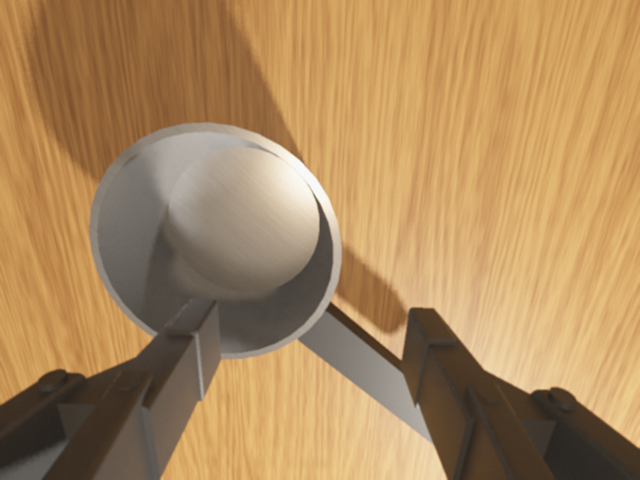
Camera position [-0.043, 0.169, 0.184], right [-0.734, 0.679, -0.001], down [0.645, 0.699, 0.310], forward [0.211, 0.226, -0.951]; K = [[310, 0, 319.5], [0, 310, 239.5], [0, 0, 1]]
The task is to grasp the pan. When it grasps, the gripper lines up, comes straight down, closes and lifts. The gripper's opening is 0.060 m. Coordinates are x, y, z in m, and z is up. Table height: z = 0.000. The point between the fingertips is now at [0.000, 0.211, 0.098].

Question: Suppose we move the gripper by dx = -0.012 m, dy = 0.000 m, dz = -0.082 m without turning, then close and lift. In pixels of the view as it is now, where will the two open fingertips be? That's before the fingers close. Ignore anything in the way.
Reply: [278, 233] and [383, 237]

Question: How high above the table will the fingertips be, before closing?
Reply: 0.016 m

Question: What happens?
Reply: It's held firmly, and lifts cleanly.

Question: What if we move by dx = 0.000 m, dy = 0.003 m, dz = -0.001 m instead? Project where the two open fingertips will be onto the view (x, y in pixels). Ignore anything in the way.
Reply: [227, 333] and [407, 340]

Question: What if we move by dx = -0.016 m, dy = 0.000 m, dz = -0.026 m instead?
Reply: [266, 269] and [418, 275]
